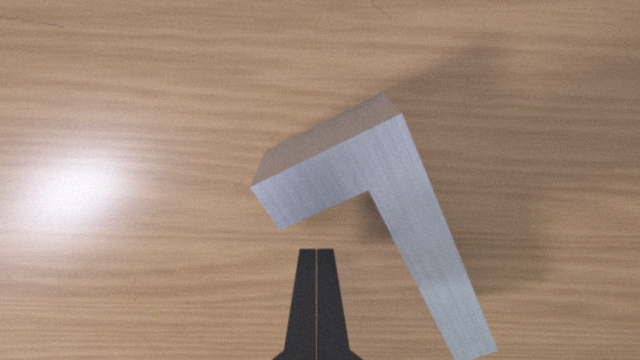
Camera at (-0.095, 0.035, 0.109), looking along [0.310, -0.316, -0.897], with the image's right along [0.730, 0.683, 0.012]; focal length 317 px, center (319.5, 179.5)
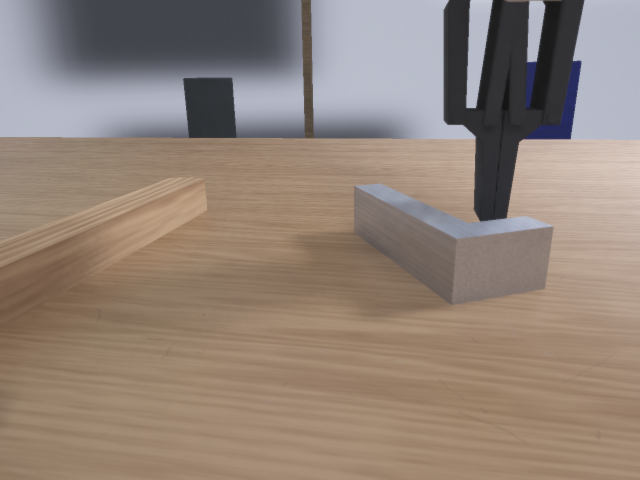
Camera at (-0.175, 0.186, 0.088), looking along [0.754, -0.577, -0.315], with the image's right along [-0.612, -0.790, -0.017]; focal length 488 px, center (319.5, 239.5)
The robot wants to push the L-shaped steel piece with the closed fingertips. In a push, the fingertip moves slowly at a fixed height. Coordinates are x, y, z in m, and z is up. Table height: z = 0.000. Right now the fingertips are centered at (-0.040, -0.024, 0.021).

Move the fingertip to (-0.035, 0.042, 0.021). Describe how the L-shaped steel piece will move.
It slides, and turns clockwise by about 30° (seen from above).

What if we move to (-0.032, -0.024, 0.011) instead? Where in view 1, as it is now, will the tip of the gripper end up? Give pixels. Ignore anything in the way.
(330, 266)

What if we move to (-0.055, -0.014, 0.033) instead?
(302, 257)
